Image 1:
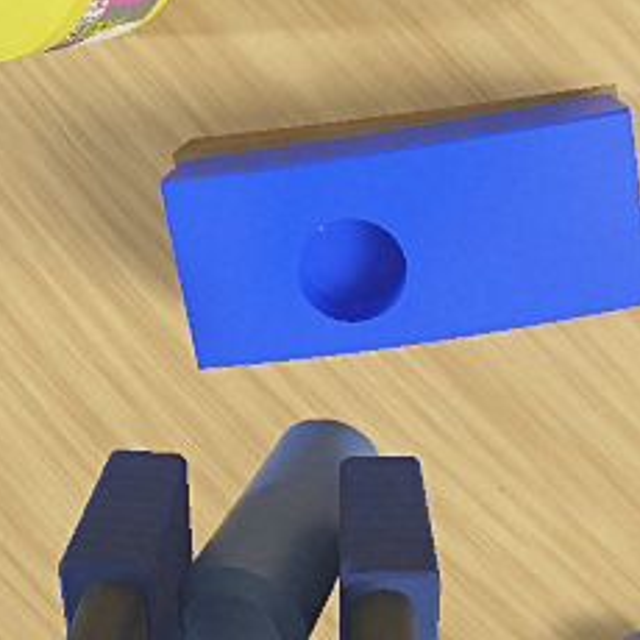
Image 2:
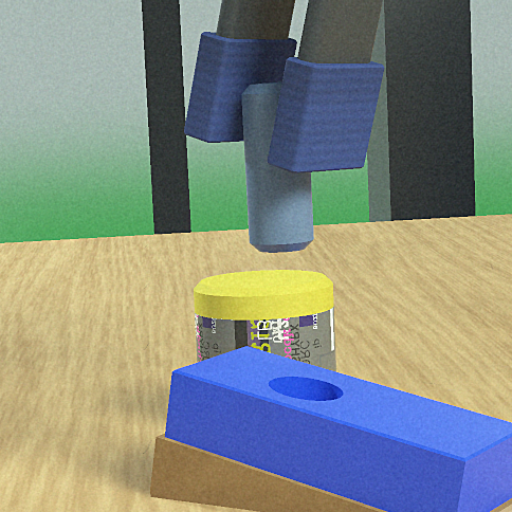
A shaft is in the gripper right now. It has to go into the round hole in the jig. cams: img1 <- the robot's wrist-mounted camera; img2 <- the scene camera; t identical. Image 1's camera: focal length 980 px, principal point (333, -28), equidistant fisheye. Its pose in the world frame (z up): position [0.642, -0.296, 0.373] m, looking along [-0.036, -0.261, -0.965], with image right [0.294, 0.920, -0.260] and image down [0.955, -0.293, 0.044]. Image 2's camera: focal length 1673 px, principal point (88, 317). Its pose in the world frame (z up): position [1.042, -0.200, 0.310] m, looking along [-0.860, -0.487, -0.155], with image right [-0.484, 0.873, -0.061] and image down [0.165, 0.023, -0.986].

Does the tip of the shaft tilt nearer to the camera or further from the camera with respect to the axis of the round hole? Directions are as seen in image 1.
Nearer
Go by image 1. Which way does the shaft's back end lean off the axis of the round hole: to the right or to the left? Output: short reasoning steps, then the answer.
Tip at (332, 458)
30 mm back along its center line: (254, 593)
If it were straight, that would be at (310, 592)
The difference has a component of 55.5 px to the left
At about 9.74 px/mm, that's 55.5 / 9.74 = 5.7 mm
Its back end leans asin(5.7 / 30) = 11° that way, so its tip points to the right
So: Left
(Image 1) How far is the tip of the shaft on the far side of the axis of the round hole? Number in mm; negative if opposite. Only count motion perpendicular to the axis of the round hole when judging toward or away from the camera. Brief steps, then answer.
Image 1: tip at (332, 458), round hole at (351, 271)
Image 2: tip at (281, 249), round hole at (305, 388)
Let g be the gap along the axis, d the offset away from image 1's camera, and s the offset to the right in image 1
s ≈ 1.6 mm
In image 1 it looks 25.1 mm out along the axis: 0.32 g + 0.95 d - 0.02 s = 25.1
In image 2 it looks 29.9 mm out along the axis: 0.96 g - 0.21 d - 0.21 s = 29.9
Solving: g = 34.7 mm, d = 14.8 mm
So: 14.8
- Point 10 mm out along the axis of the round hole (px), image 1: (348, 291)
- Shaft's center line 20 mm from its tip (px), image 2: (277, 159)
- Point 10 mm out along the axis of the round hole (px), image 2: (311, 347)
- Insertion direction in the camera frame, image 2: [-0.09, 0.96, 0.27]
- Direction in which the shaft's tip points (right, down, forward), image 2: [0.07, 0.99, 0.15]
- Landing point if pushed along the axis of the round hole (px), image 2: (262, 397)
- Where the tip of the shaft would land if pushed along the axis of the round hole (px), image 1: (348, 356)
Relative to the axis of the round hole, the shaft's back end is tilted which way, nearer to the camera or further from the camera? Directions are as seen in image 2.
Further
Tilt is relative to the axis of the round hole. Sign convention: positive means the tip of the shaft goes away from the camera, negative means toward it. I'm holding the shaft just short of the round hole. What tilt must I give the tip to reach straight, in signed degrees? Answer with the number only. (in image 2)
5
